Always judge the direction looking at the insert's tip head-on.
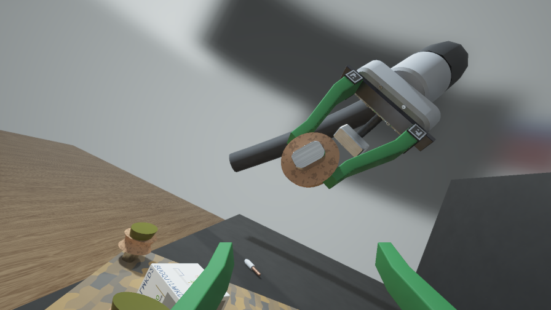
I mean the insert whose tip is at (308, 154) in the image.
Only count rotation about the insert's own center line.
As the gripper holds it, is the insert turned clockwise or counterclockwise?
clockwise
